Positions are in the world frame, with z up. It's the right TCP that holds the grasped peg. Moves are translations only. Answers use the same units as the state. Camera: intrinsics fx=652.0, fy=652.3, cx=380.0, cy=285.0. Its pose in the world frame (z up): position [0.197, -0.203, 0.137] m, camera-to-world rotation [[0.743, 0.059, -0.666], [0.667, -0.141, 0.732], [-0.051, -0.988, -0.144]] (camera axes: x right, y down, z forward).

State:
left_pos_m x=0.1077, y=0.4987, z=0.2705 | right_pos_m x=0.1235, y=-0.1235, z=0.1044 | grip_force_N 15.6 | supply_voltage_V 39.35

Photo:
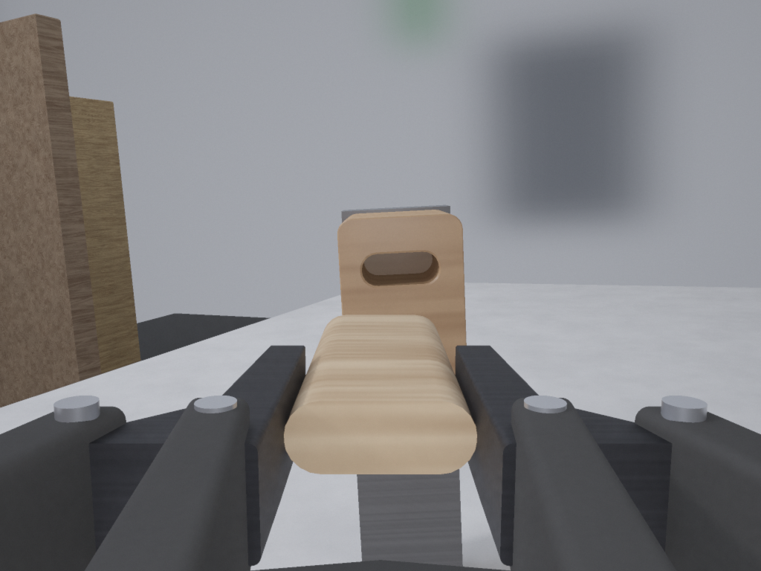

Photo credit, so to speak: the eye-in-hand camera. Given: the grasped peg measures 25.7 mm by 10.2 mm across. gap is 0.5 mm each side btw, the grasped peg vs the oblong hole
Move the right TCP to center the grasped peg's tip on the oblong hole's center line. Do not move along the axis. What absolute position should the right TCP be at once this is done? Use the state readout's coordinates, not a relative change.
x=0.1288, y=-0.1187, z=0.1098

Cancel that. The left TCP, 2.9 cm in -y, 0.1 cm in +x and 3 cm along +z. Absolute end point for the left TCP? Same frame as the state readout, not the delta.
x=0.1087, y=0.4697, z=0.3005
